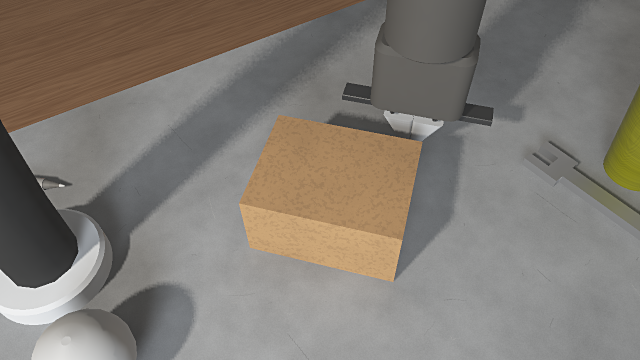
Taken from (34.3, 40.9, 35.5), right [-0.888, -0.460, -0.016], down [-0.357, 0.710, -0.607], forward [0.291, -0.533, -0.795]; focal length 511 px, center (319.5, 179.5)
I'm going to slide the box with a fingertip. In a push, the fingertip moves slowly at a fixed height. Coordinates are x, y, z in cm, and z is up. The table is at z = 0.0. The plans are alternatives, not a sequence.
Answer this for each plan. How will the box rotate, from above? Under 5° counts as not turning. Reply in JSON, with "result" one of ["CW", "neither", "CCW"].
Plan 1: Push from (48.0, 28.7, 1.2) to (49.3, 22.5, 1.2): {"result": "CW"}
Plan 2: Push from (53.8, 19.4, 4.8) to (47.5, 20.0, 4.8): {"result": "neither"}
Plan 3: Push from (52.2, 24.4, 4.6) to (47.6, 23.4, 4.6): {"result": "CCW"}
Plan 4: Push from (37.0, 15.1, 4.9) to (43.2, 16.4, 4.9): {"result": "CCW"}
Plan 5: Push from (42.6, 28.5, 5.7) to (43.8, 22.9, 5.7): {"result": "neither"}
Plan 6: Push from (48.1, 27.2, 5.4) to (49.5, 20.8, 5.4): {"result": "CW"}
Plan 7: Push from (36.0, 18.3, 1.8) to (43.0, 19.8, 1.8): {"result": "neither"}
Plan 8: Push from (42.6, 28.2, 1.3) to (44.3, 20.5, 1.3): {"result": "neither"}
